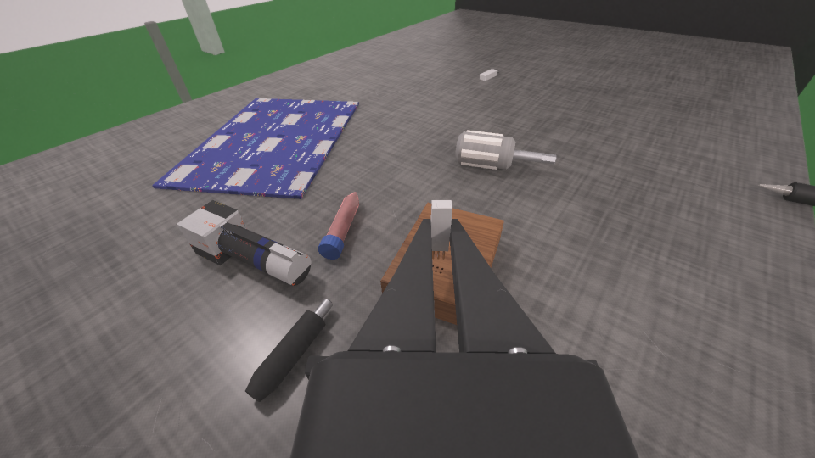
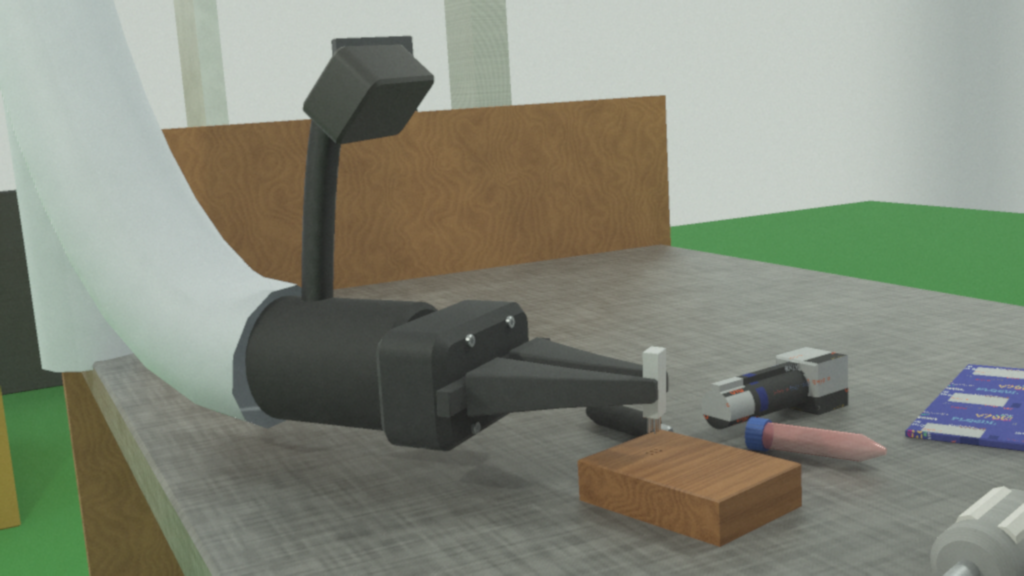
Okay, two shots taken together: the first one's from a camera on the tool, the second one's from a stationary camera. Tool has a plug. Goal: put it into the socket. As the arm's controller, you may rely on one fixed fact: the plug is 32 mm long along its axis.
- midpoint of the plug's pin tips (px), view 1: (438, 256)
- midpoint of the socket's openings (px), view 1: (436, 269)
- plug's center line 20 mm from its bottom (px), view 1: (440, 225)
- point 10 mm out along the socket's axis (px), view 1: (437, 255)
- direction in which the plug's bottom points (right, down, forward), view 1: [0.01, 0.76, 0.65]
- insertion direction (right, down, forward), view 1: [0.03, 0.73, 0.68]
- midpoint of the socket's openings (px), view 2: (653, 451)
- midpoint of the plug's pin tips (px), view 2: (654, 431)
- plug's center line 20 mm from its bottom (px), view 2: (654, 380)
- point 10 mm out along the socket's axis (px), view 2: (652, 426)
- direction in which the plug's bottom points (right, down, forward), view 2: [0.03, 0.98, 0.21]
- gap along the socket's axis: 8.5 mm
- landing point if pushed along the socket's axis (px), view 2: (655, 452)
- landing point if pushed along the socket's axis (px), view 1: (437, 267)
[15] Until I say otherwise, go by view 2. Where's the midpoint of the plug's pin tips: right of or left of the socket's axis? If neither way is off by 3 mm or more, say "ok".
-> ok
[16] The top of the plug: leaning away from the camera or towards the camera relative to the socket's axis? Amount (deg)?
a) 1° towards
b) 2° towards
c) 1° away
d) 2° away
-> b
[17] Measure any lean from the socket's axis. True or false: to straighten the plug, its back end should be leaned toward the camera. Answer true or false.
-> false
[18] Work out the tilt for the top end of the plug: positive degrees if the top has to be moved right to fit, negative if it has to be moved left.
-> -2°
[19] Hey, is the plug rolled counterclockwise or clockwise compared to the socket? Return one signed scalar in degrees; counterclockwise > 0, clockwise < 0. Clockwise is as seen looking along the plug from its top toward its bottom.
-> 21
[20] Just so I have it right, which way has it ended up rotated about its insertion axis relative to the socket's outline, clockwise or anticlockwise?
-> Anticlockwise
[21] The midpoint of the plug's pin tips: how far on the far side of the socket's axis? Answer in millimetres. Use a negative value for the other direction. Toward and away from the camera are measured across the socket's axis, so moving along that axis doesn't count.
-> -0.8
